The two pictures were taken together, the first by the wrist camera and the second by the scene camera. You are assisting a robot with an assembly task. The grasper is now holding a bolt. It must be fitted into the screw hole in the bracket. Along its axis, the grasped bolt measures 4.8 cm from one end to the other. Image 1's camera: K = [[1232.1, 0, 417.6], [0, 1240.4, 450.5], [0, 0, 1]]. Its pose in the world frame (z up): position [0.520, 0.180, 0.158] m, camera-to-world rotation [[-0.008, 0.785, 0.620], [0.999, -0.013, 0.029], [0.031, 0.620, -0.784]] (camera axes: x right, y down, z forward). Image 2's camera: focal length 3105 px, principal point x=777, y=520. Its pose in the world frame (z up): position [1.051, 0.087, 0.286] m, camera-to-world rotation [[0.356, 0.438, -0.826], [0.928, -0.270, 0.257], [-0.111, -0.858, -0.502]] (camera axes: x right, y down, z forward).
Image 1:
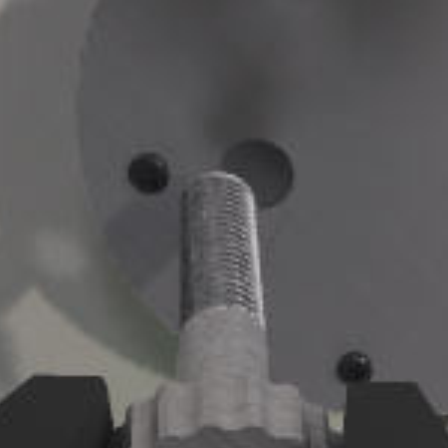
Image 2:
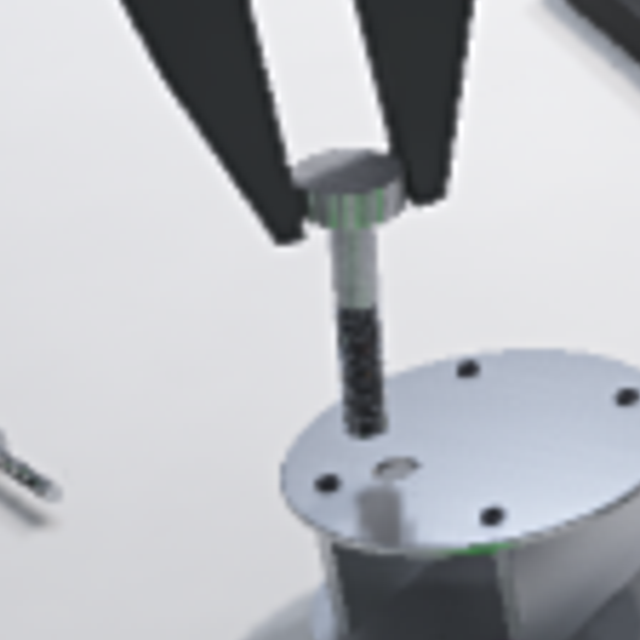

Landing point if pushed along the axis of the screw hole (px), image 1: x=226, y=167
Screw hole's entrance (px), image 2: x=395, y=469
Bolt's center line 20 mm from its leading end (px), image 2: x=358, y=324
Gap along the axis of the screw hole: 9 mm
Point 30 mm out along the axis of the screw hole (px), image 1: x=233, y=321
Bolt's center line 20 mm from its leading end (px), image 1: x=221, y=312
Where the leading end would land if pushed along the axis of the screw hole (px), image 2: x=375, y=472
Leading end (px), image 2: x=366, y=429
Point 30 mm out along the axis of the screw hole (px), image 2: x=364, y=314
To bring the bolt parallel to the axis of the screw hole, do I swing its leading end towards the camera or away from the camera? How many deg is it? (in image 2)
Towards, 1 deg
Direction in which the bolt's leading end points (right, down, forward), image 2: [0.00, 0.86, 0.51]
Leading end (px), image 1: x=218, y=203
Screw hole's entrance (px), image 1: x=256, y=174
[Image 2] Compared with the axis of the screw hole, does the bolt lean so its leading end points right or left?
Left
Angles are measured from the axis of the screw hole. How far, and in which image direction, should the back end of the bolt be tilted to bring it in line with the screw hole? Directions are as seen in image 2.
6° to the left
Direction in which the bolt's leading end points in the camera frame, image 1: [-0.14, -0.65, 0.75]
